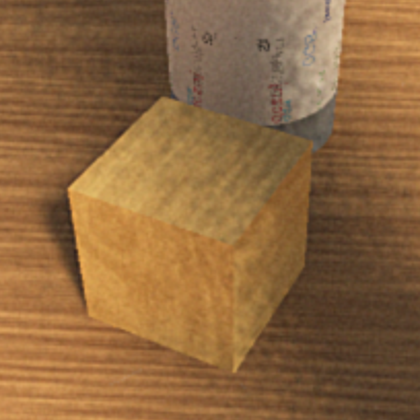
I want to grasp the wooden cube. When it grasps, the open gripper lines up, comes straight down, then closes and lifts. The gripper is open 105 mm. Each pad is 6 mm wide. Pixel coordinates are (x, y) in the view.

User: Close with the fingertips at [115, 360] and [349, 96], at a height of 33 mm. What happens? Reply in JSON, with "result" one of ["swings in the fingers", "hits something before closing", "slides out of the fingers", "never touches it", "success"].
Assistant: {"result": "success"}
